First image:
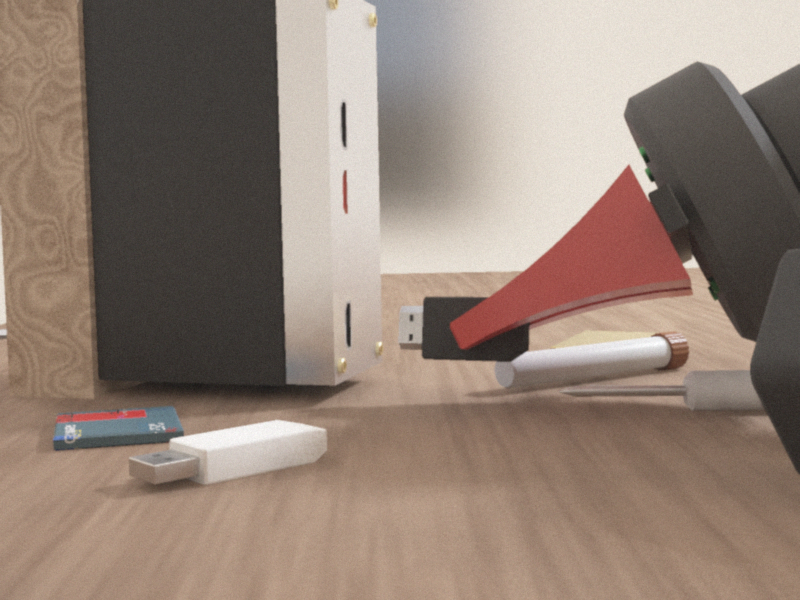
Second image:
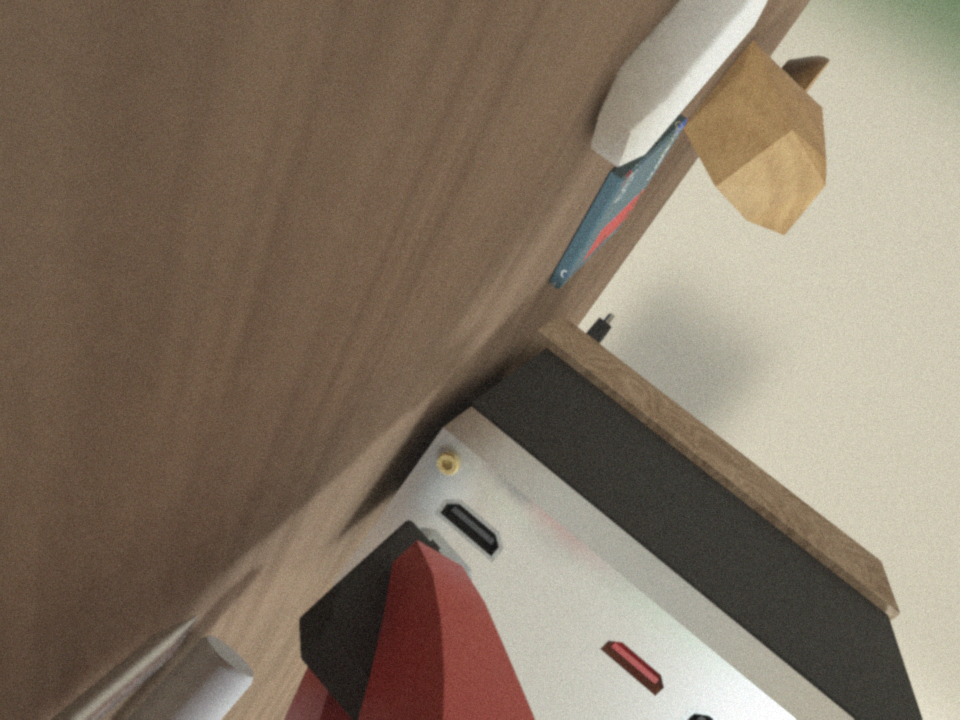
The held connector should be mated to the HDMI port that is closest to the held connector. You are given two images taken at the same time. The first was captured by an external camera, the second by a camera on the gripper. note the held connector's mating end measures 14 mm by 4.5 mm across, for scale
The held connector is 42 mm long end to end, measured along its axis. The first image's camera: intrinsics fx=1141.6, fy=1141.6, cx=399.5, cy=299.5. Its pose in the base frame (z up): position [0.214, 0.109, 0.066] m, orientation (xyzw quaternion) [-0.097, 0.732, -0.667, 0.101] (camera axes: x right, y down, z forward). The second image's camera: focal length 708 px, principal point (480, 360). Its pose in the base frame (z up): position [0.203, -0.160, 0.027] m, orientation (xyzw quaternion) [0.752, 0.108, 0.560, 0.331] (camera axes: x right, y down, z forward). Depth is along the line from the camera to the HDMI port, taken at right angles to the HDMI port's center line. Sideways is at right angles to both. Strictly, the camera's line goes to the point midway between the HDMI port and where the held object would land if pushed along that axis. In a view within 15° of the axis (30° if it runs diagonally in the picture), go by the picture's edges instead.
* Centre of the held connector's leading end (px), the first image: (401, 327)
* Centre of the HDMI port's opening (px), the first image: (348, 325)
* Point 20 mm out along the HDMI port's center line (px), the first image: (406, 326)
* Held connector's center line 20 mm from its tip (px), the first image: (460, 328)
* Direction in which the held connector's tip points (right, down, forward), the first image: [-0.92, -0.01, 0.38]
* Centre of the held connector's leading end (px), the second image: (446, 555)
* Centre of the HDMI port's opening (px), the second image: (471, 526)
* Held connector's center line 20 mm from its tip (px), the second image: (405, 604)
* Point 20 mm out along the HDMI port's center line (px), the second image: (433, 571)
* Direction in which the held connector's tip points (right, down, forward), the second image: [0.28, -0.13, 0.95]
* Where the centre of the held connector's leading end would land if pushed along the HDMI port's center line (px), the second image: (481, 513)
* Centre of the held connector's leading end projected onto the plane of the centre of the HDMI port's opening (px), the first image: (344, 326)
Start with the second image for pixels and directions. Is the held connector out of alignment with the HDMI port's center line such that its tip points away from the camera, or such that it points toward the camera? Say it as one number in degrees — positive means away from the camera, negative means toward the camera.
6
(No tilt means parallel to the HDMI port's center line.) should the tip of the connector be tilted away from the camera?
no
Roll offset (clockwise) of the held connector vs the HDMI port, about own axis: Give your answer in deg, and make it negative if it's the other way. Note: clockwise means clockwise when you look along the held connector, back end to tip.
9
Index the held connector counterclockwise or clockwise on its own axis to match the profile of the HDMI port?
Counterclockwise
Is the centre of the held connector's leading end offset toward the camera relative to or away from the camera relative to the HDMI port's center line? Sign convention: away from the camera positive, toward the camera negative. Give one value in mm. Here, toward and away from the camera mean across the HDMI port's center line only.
-4.1
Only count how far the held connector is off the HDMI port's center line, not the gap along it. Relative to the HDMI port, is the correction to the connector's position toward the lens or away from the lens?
Away from the lens
